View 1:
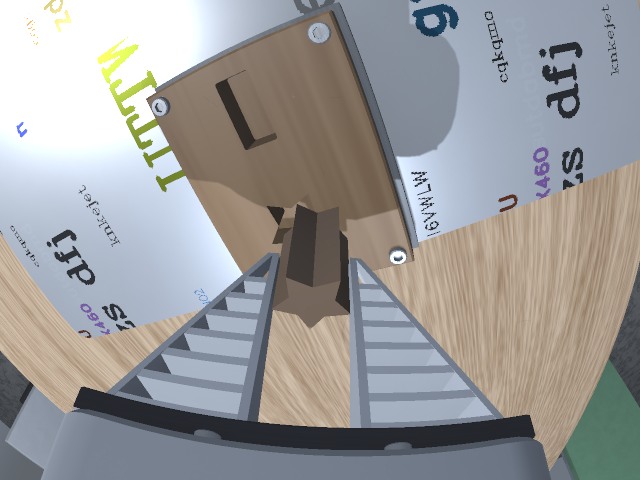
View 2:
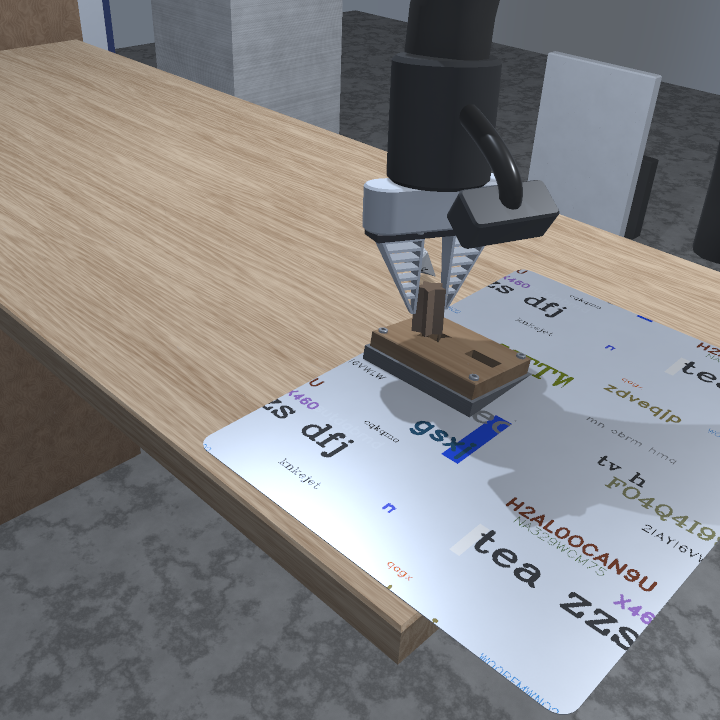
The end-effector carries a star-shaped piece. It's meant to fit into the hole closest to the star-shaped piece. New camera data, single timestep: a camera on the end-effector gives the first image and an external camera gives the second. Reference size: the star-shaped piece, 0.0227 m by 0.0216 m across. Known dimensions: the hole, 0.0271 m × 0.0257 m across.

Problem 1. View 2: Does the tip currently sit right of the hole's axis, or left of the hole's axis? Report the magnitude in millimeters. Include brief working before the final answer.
Tip at (427, 330), hole at (432, 333)
Gap along the axis ≈ 4.2 mm
Pushed straight in, it lands at (426, 335)
Its miss has a component of 5.7 px left
Scale that way ≈ 1.36 px/mm
Offset = 5.7 / 1.36 = 4.2 mm
So: Left, 4.2 mm
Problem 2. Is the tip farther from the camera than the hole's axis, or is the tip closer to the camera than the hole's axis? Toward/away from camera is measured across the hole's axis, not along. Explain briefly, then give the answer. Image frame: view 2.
View 2: tip at (427, 330), hole at (432, 333)
View 1: tip at (316, 228), hole at (299, 226)
Let g be the gap along the axis, d the offset away from view 2's camera, and s the offset to the right in view 2
s ≈ -4.2 mm
In view 2 it looks 1.5 mm out along the axis: 0.91 g + 0.41 d = 1.5
In view 1 it looks -1.1 mm out along the axis: 0.55 g + 0.79 d - 0.27 s = -1.1
Solving: g = 4.3 mm, d = -5.8 mm
So: Closer
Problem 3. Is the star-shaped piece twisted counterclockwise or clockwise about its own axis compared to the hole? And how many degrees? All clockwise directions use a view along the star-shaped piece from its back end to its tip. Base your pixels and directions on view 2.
Clockwise, 25°
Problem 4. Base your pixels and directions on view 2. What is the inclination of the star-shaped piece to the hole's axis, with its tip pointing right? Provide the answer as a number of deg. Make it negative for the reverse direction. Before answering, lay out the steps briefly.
Tip at (427, 330)
30 mm back along its center line: (430, 292)
If it were straight, that would be at (435, 293)
The difference has a component of 4.8 px left
At about 1.4 px/mm, that's 4.8 / 1.4 = 3.4 mm
Its back end leans asin(3.4 / 30) = 7° that way, so its tip points right
So: 7
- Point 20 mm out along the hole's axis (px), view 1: (289, 259)
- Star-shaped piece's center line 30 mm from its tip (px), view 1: (312, 291)
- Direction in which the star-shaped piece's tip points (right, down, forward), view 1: [0.04, -0.60, 0.80]
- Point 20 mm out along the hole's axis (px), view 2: (437, 309)
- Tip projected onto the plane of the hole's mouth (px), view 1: (317, 221)
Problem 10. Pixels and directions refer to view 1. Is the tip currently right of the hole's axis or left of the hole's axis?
Right
